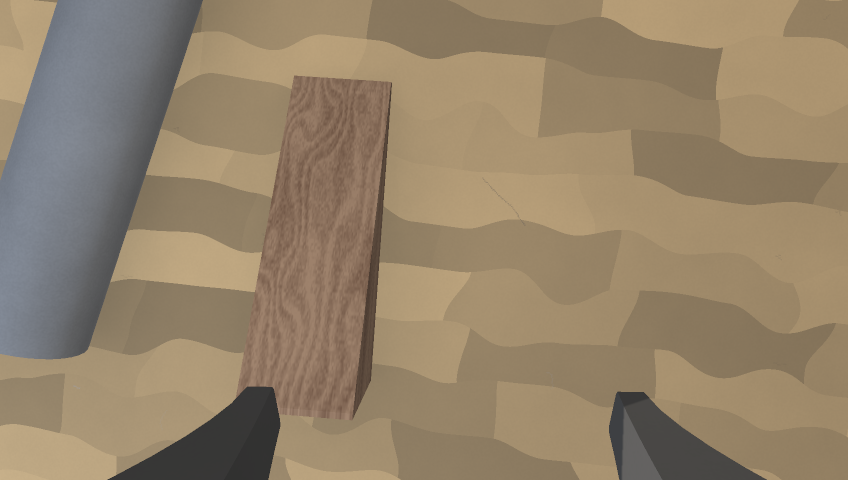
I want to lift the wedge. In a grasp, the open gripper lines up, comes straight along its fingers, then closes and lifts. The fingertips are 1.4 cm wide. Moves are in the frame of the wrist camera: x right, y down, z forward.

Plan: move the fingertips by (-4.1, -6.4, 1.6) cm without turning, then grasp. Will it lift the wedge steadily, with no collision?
No
